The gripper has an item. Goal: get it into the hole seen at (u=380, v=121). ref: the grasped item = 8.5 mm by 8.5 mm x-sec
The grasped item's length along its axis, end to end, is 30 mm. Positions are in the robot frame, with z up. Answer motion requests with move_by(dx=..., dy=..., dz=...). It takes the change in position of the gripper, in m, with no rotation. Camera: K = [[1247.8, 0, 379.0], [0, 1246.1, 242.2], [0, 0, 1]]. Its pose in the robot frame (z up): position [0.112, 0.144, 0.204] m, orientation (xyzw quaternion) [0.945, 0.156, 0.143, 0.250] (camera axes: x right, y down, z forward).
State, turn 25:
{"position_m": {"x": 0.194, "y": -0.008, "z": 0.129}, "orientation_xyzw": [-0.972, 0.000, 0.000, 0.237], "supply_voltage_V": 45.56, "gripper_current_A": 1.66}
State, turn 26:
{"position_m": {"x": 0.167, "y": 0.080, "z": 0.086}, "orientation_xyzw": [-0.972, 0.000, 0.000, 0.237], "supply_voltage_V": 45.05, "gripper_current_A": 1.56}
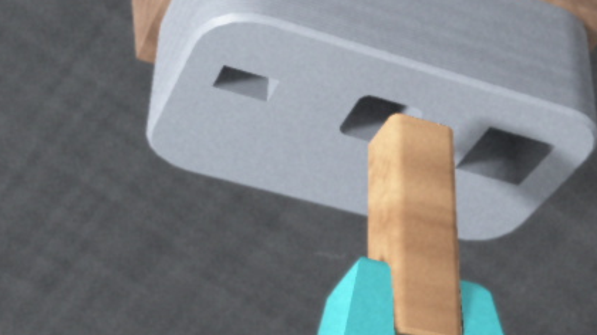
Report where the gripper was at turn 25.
{"x": 0.194, "y": -0.008, "z": 0.129}
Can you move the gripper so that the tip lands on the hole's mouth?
move_by(dx=-0.001, dy=-0.003, dz=-0.010)
